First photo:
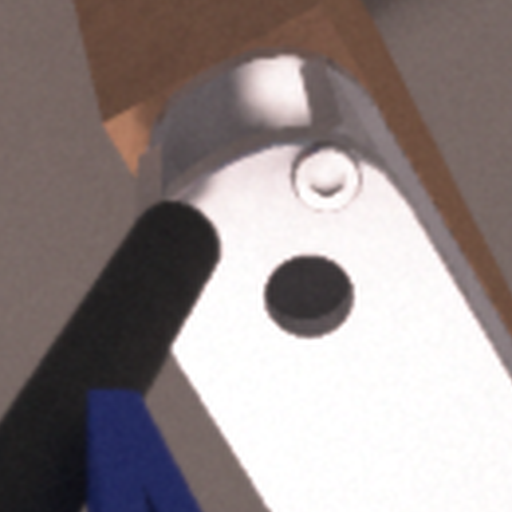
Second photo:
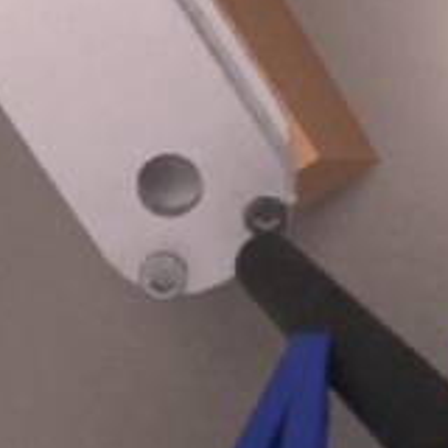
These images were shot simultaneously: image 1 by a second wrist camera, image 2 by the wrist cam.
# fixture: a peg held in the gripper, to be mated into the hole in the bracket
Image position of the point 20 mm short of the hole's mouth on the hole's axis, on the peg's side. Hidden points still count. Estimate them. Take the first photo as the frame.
(326, 387)

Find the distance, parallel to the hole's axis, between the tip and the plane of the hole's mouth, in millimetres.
8.0 mm

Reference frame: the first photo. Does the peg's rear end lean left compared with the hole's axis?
yes

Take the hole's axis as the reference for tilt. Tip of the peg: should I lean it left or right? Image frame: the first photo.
Left.

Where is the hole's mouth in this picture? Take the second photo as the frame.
(169, 185)

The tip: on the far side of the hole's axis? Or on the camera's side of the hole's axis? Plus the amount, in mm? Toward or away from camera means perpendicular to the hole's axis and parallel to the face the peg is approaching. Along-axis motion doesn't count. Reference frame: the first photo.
camera's side, 9.8 mm

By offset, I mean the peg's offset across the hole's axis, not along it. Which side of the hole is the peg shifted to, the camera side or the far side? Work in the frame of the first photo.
The camera side, 9.8 mm.

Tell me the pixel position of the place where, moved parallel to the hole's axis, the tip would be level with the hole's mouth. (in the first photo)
(178, 210)

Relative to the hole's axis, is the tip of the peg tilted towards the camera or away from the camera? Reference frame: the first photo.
towards

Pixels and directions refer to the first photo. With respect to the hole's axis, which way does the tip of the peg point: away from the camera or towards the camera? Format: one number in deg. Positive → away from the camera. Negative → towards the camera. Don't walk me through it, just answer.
-2

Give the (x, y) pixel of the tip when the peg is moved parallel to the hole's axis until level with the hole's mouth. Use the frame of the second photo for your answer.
(265, 243)

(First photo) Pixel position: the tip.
(179, 240)

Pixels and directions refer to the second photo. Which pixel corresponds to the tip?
(265, 263)

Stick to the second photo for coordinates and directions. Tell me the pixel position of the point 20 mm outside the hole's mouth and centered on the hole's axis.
(156, 233)

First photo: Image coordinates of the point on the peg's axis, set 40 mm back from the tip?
(40, 465)

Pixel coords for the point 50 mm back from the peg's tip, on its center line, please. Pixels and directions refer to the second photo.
(396, 394)

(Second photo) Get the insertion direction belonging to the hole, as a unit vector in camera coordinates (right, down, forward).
[-0.08, -0.17, 0.98]

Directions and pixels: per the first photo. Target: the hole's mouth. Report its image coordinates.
(308, 296)

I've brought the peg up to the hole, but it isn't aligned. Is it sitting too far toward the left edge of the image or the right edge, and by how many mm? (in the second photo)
The right edge, 13.6 mm
